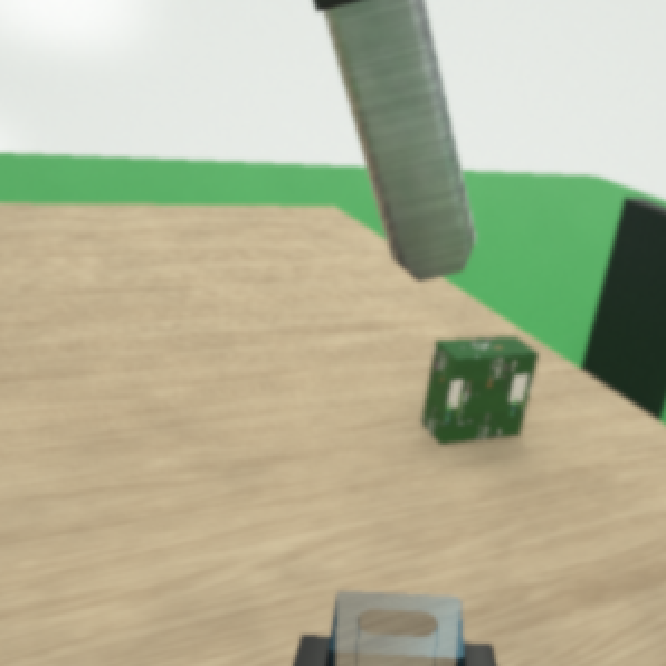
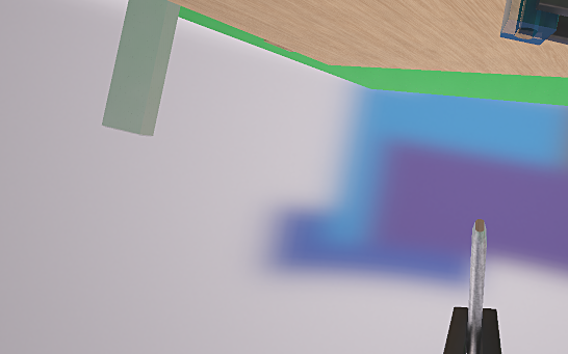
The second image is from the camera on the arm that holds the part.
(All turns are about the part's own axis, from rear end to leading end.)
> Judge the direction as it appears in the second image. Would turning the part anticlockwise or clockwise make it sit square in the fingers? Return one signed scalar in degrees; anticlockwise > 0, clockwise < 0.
-2
